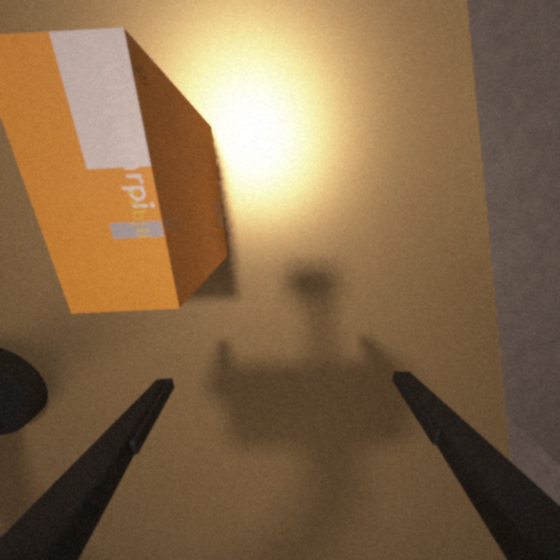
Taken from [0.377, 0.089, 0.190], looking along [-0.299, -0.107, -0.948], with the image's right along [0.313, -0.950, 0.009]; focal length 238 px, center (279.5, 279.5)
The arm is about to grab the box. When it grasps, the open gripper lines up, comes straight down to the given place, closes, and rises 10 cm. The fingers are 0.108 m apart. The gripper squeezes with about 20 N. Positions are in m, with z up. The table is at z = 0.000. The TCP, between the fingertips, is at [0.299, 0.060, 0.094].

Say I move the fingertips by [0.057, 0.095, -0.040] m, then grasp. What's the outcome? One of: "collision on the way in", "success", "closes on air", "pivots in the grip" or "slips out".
success

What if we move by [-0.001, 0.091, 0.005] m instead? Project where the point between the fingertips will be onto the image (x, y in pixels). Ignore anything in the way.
[85, 337]

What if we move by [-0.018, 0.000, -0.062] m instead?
[274, 338]

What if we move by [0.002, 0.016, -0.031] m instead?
[258, 334]

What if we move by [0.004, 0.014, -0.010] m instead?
[258, 352]

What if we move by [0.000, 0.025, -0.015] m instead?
[238, 347]

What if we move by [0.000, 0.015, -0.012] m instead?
[256, 355]

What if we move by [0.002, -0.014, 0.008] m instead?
[313, 396]

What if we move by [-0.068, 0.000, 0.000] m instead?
[246, 469]
